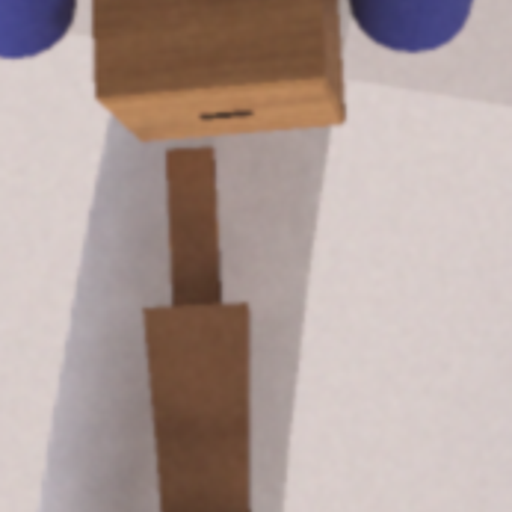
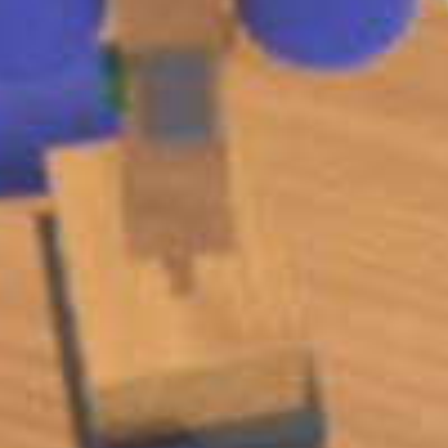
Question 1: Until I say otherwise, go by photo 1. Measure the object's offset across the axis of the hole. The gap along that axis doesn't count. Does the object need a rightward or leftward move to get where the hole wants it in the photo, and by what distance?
Rightward, 3 mm

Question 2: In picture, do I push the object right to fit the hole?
Yes

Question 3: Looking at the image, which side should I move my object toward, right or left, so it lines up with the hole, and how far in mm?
Right, 3 mm
